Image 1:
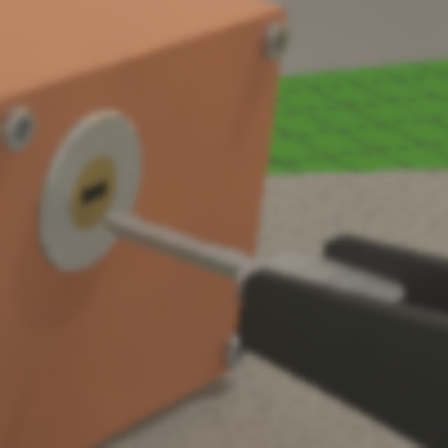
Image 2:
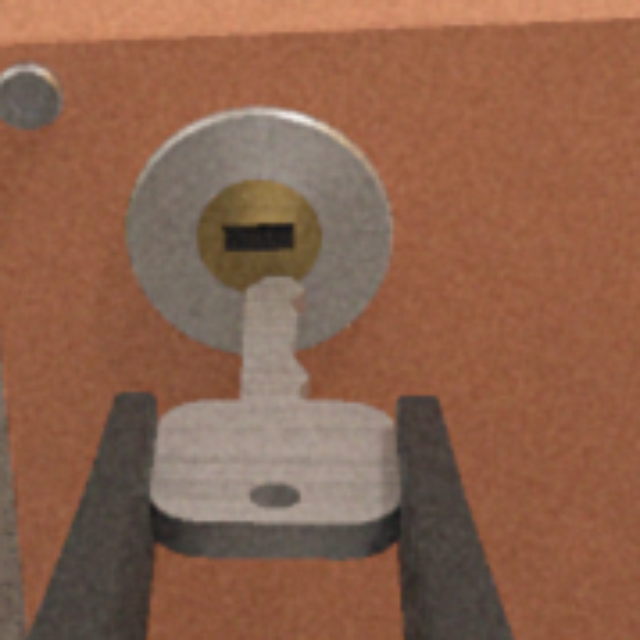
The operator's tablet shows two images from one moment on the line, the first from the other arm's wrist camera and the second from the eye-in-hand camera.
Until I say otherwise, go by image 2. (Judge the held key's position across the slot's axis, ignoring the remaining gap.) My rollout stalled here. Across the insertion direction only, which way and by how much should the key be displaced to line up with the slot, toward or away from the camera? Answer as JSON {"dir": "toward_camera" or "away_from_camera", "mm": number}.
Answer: {"dir": "toward_camera", "mm": 4.1}
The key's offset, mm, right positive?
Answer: 2.1 mm
